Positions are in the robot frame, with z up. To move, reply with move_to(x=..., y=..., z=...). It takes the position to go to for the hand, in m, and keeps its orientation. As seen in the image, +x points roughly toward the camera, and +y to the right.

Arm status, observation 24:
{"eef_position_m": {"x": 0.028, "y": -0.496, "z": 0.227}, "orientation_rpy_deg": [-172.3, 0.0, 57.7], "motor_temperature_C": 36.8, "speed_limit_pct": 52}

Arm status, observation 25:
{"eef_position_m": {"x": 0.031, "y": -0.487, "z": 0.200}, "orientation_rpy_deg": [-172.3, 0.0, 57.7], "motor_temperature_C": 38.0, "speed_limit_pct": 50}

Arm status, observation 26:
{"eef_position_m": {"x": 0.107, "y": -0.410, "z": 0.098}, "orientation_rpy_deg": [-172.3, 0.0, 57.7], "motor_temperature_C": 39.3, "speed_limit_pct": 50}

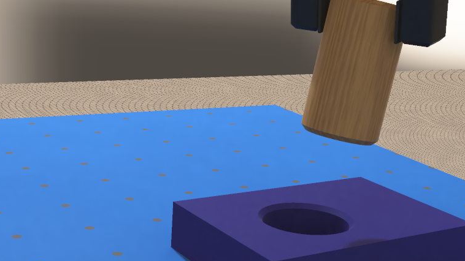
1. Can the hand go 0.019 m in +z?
move_to(x=0.107, y=-0.410, z=0.117)

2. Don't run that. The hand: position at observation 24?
{"x": 0.028, "y": -0.496, "z": 0.227}

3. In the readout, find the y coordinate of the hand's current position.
-0.410 m
